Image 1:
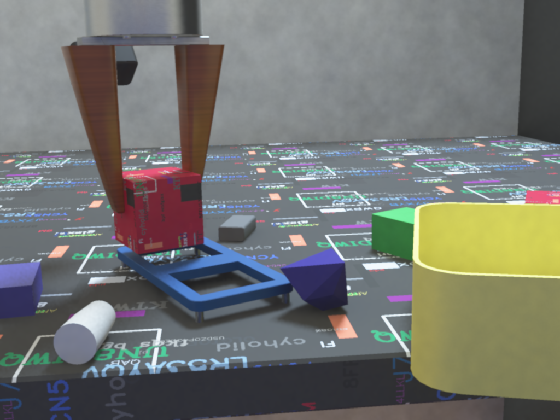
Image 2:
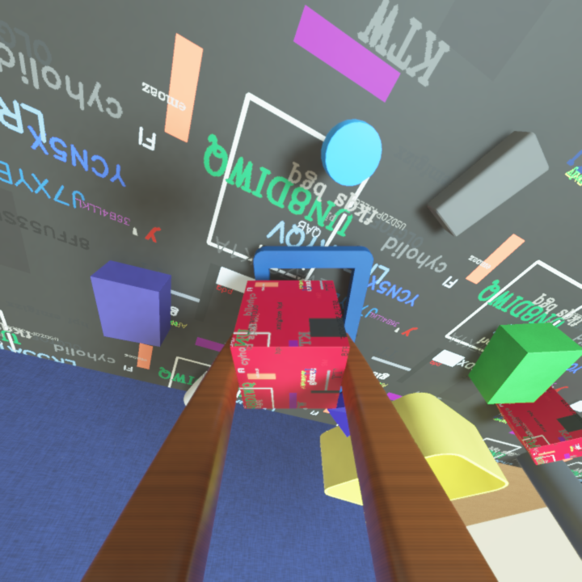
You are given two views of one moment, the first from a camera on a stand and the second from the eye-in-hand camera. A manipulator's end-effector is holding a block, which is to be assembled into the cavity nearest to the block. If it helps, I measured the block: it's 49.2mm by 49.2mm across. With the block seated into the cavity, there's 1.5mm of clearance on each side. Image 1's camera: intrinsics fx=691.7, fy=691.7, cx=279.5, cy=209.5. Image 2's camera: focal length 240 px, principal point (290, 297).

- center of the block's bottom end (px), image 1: (159, 241)
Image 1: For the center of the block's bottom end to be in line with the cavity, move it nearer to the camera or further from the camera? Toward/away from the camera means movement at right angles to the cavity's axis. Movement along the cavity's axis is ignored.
further
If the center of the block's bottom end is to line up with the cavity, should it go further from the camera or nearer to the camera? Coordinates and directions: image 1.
further
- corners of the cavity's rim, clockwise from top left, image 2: (268, 268), (355, 268), (343, 329), (272, 330)
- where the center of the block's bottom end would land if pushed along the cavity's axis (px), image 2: (290, 303)
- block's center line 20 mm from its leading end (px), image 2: (290, 335)
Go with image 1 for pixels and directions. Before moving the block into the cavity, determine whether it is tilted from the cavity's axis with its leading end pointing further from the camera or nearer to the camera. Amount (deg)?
0°
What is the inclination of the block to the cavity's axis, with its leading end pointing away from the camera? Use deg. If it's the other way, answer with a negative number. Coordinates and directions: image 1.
0
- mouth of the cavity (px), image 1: (176, 251)
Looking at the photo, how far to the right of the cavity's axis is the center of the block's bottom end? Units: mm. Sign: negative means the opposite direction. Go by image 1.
-11.9
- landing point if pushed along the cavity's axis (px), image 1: (159, 254)
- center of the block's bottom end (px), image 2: (290, 312)
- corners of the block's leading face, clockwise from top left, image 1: (115, 239), (177, 230), (204, 243), (138, 254)
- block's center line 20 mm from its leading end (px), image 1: (157, 214)
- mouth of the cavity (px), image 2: (309, 302)
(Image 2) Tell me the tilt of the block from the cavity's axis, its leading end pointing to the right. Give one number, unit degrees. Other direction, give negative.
0
